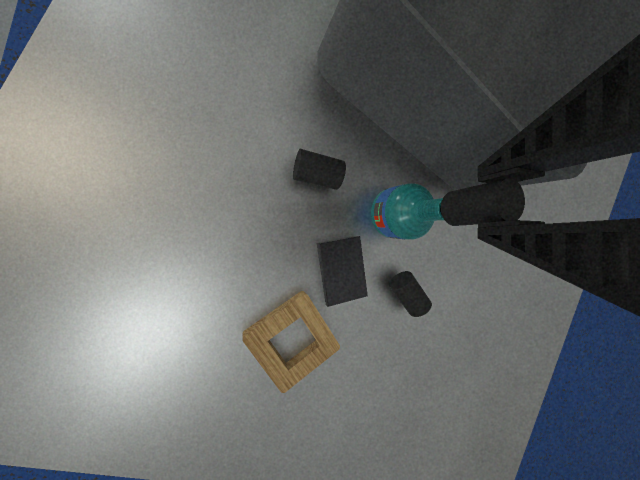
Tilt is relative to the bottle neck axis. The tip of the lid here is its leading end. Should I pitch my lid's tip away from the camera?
Yes.
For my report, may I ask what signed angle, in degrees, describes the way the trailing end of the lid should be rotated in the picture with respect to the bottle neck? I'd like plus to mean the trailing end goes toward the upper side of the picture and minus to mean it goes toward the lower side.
-3°
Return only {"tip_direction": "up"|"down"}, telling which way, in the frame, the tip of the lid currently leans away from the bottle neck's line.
{"tip_direction": "down"}
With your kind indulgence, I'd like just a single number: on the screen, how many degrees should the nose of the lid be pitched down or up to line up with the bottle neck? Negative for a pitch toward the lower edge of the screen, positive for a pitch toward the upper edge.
+3°
